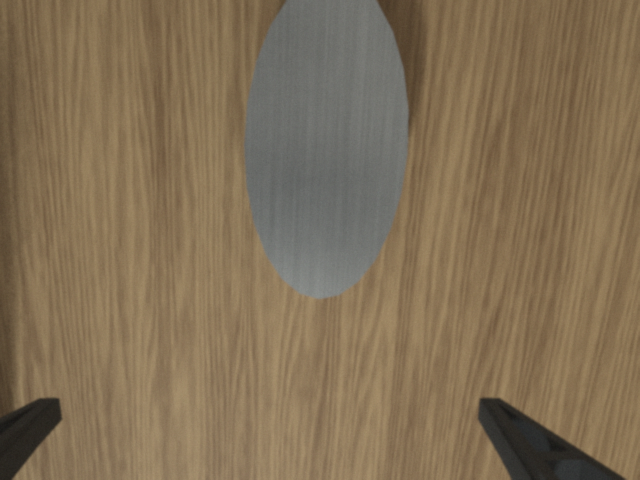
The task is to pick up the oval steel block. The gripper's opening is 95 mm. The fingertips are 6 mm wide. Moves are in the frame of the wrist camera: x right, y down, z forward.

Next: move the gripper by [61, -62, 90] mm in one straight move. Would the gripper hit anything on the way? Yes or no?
Yes

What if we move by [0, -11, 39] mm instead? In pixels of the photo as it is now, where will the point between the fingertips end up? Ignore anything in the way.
[284, 326]

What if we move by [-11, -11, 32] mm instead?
[244, 330]

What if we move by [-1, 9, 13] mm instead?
[271, 426]

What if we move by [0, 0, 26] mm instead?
[280, 374]

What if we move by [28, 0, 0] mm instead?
[391, 408]

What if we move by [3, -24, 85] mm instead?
[301, 274]

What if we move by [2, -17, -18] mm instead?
[272, 353]
